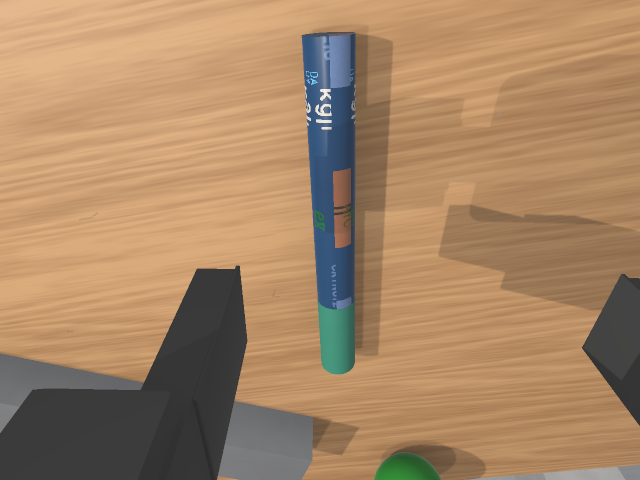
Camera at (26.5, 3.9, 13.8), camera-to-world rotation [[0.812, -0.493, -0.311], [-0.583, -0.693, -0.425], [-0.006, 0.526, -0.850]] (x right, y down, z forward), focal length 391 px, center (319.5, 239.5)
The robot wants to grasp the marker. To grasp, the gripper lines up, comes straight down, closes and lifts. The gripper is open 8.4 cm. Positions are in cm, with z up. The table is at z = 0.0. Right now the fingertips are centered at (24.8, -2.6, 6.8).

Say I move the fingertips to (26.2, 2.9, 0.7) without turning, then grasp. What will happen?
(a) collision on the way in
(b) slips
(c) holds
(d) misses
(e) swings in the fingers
c
